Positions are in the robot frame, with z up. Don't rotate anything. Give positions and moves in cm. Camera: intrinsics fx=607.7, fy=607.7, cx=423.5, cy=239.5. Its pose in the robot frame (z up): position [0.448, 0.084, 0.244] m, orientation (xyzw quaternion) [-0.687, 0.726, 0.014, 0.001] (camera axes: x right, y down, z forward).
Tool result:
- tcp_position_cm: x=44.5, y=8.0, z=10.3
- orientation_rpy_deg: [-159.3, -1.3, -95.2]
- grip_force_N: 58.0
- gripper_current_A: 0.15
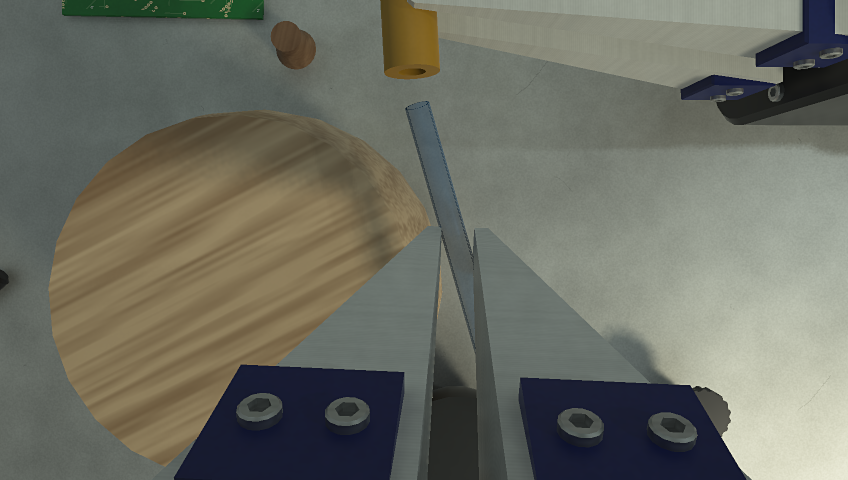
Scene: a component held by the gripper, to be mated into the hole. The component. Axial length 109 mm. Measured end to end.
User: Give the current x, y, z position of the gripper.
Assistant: x=44.5, y=8.0, z=10.3

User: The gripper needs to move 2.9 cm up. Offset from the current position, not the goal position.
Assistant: x=0.0, y=0.0, z=2.9
